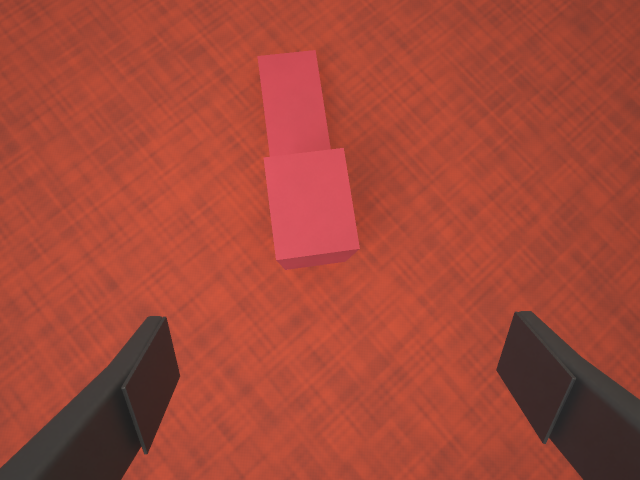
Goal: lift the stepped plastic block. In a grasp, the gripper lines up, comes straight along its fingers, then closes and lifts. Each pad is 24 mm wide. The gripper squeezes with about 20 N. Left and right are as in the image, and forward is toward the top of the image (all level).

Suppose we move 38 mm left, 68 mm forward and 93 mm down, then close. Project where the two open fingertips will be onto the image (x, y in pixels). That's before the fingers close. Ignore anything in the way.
[177, 205] and [346, 205]

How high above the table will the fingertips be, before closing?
54 mm

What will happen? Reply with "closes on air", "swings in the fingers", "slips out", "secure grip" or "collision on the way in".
collision on the way in
